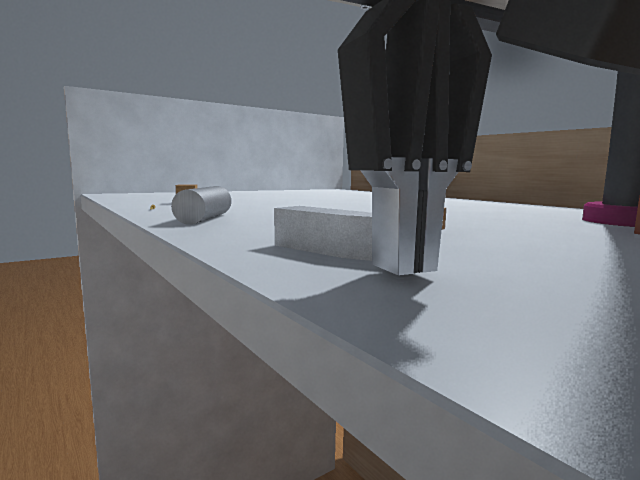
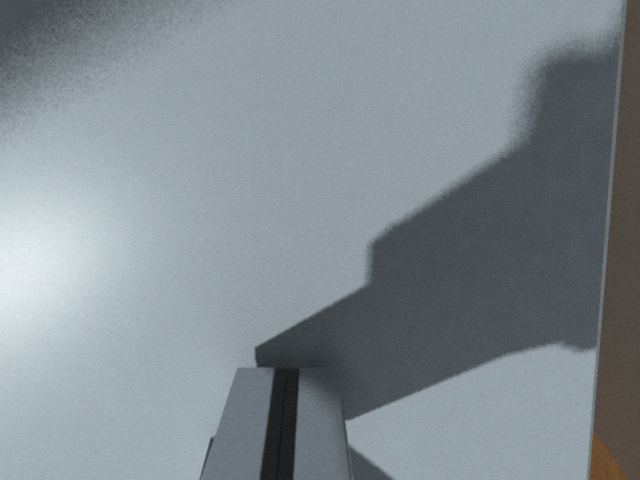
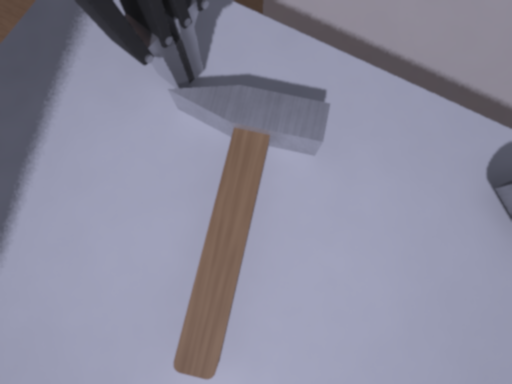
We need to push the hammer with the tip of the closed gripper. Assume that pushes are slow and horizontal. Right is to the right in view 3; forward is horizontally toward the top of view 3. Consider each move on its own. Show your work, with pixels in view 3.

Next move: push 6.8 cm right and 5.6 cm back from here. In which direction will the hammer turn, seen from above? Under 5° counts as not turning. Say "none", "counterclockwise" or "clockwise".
Center of mass: (258, 128)
Path: (180, 71) to (276, 145)
Looking along the push, its line passes 0.1 cm left of the center of mass.
The fingertip meets that side 47° from head-on, so it slides along it, and the force ends up right of the center of mass.
That turns it counterclockwise.
Answer: counterclockwise

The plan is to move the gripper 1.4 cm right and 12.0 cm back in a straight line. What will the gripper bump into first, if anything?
Path of the gripper's tip: (180, 71) to (192, 240)
Height above the table: 0.5 cm to 0.5 cm
After 1.0 cm, a finger hits the hammer at (173, 89).
Answer: The hammer

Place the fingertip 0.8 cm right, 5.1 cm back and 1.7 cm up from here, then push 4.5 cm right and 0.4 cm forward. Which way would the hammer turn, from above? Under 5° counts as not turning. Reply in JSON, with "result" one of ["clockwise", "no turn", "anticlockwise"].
Center of mass: (258, 128)
Path: (182, 127) to (253, 122)
The line of the push goes through the center of mass.
The fingertip meets that side 56° from head-on, so it slides along it, and the force ends up left of the center of mass.
That turns it clockwise.
Answer: {"result": "clockwise"}
